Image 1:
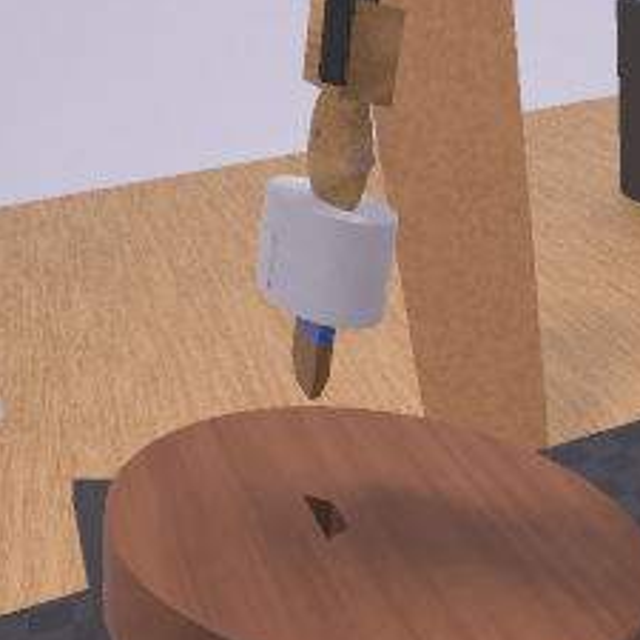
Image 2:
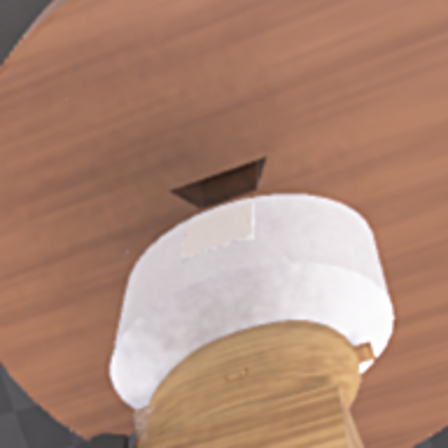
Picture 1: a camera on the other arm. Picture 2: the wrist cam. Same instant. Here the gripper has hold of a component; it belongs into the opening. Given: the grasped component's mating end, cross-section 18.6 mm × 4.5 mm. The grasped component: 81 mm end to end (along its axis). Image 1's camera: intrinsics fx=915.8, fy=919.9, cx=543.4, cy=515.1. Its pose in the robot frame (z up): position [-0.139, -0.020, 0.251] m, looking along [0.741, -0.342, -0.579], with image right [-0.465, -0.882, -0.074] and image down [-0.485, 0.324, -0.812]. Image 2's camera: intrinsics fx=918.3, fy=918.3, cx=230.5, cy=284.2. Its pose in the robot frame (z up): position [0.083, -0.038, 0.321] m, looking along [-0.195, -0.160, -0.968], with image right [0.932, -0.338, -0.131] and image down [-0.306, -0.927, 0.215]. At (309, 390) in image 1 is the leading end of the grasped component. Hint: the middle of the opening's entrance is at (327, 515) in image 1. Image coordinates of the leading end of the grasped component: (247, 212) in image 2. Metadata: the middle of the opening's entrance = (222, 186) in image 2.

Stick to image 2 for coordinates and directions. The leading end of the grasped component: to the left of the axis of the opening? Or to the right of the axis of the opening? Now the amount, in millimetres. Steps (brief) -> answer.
Tip at (247, 212), opening at (222, 186)
Gap along the axis ≈ 28.8 mm
Pushed straight in, it lands at (247, 151)
Its miss has a component of 23.4 px to the right
Scale that way ≈ 4.72 px/mm
Offset = 23.4 / 4.72 = 5.0 mm
=> right, 5.0 mm
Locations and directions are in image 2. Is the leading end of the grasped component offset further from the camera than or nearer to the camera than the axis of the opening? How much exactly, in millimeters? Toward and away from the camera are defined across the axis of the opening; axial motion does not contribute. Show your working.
Image 2: tip at (247, 212), opening at (222, 186)
Image 1: tip at (309, 390), opening at (327, 515)
Let g be the gap along the axis, d the offset away from image 2's camera, and s the offset to the right in image 2
s ≈ 5.0 mm
In image 2 it looks 4.5 mm out along the axis: 0.42 g + 0.91 d - 0.03 s = 4.5
In image 1 it looks 27.9 mm out along the axis: 0.88 g - 0.02 d + 0.47 s = 27.9
Solving: g = 28.8 mm, d = -8.2 mm
=> nearer, 8.2 mm
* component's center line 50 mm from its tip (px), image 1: (336, 165)
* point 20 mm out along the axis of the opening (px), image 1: (338, 439)
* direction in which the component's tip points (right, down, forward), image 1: [-0.22, 0.87, 0.43]
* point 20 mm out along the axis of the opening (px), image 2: (221, 230)
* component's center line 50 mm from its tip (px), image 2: (249, 376)
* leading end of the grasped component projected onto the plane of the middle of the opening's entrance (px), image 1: (295, 500)
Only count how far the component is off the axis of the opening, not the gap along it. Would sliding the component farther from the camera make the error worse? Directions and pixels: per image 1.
Yes
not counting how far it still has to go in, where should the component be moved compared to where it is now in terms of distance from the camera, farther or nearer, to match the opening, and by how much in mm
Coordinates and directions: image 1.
nearer, 5.4 mm
